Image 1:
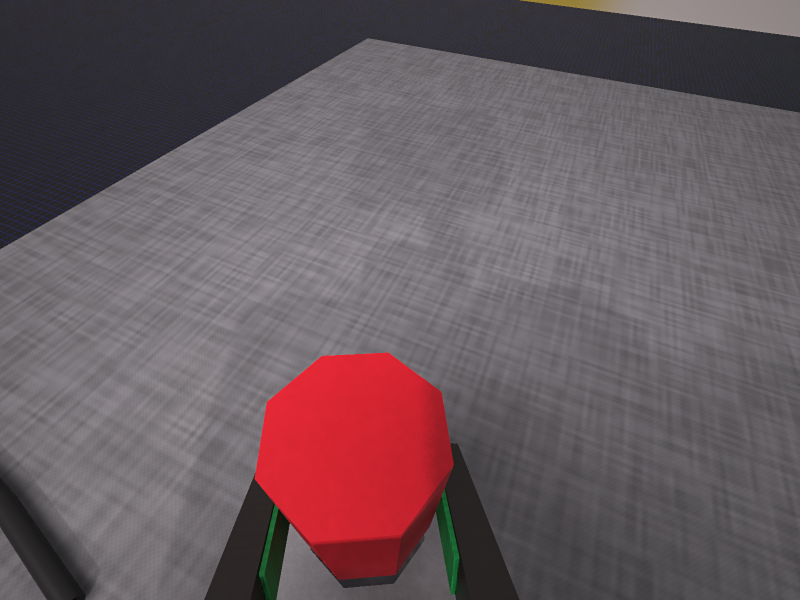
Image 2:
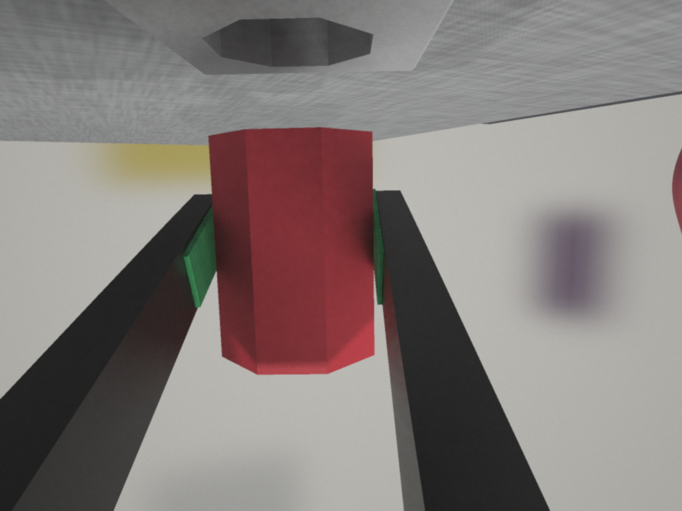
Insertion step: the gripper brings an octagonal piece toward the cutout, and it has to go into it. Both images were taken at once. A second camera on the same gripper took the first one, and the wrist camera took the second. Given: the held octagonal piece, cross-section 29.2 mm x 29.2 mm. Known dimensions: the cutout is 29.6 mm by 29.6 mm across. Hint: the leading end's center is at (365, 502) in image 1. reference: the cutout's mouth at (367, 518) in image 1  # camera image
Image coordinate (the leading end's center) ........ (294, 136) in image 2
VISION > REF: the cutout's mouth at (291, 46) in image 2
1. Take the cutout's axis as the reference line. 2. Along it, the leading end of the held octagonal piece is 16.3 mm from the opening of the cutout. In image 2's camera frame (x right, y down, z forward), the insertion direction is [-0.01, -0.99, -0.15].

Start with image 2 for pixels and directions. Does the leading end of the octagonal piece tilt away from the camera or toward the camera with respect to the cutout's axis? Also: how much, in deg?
0°
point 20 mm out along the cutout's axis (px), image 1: (365, 497)
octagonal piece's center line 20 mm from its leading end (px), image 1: (361, 475)
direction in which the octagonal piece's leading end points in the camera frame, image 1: [-0.02, 0.66, 0.75]
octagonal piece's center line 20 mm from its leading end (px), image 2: (297, 241)
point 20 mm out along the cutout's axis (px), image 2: (294, 156)
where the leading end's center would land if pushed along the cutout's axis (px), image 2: (291, 46)
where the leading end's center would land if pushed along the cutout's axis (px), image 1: (367, 519)
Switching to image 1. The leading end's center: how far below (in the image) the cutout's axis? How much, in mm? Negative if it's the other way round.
0.2
